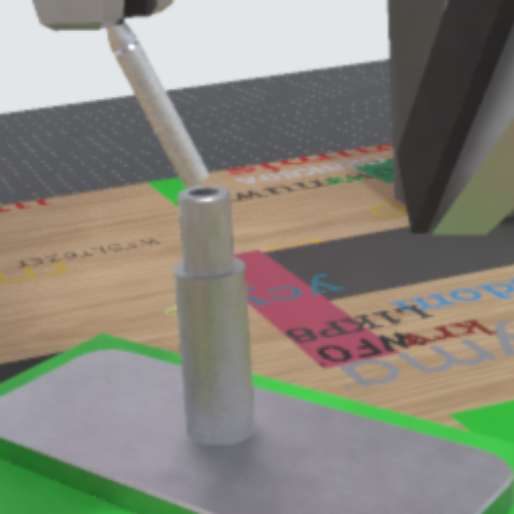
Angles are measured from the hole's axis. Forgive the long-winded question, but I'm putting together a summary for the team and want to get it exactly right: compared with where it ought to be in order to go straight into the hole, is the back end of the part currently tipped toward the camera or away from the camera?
Toward
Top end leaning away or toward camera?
toward
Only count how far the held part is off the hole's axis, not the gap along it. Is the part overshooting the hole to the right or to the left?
left
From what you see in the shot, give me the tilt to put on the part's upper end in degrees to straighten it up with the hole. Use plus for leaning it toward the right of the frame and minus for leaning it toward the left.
22°
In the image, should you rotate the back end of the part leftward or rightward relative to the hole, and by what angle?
Rightward, 22°
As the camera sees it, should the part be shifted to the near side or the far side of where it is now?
the far side
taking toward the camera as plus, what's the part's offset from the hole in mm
+33.5 mm
